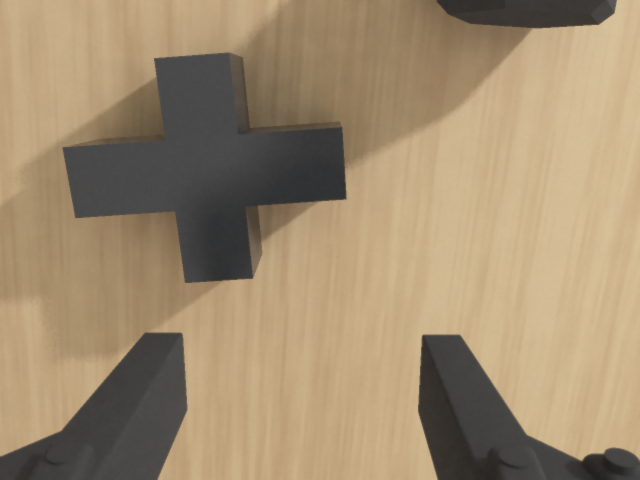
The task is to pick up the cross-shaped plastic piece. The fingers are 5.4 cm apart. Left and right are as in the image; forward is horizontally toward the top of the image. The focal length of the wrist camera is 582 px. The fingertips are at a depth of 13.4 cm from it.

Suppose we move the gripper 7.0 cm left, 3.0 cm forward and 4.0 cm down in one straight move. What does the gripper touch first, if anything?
The cross-shaped plastic piece

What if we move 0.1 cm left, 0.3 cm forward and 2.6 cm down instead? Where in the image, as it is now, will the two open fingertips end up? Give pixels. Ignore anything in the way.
(203, 318) and (401, 320)

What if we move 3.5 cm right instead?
(335, 373) and (570, 375)
